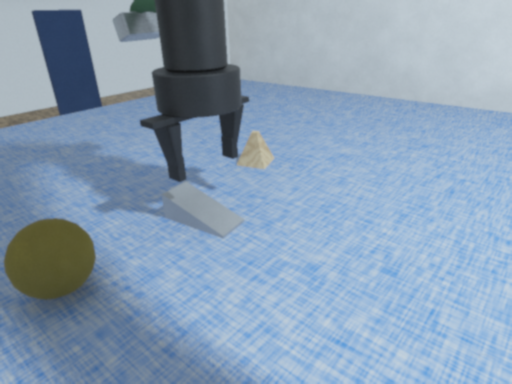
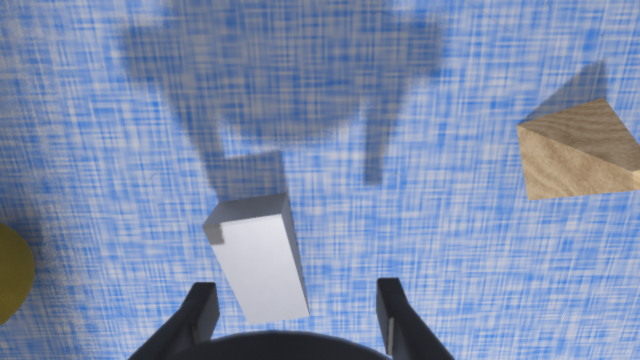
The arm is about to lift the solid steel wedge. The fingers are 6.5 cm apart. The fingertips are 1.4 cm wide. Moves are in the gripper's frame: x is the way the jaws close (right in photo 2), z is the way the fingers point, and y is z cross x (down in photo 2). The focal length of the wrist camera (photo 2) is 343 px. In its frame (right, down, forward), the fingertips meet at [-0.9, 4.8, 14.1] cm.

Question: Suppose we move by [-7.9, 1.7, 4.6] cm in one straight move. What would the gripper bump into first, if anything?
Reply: The solid steel wedge

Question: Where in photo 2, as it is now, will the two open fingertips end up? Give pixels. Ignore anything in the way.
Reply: [101, 275] and [219, 272]

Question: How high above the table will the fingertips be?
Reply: 0.4 cm

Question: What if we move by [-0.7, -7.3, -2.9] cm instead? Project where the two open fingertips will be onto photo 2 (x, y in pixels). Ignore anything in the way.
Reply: [130, 137] and [376, 131]

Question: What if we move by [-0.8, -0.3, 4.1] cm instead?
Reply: [224, 243] and [348, 240]

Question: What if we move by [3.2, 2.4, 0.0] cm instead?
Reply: [297, 343] and [447, 339]

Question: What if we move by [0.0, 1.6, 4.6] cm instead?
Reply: [244, 271] and [361, 268]
